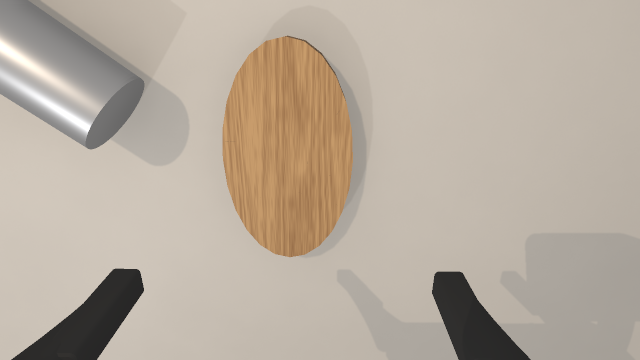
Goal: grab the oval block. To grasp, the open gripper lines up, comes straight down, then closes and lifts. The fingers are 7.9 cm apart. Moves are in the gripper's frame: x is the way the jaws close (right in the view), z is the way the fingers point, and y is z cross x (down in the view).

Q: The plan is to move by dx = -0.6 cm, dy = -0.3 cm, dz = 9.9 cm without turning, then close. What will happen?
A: It's held firmly, and lifts cleanly.

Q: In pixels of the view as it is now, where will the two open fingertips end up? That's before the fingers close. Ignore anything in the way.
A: [218, 154] and [371, 154]

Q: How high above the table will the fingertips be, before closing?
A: 0.8 cm
